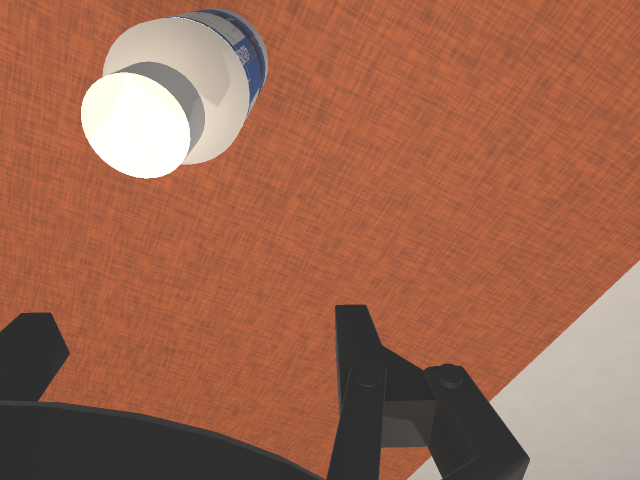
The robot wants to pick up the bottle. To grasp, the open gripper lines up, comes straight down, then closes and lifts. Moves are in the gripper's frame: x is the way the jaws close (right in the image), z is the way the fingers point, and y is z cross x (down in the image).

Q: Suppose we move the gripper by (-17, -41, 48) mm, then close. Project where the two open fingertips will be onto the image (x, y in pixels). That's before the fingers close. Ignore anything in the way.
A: (41, 116) and (269, 110)

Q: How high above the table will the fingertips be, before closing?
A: 103 mm

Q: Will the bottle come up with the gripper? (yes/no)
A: yes
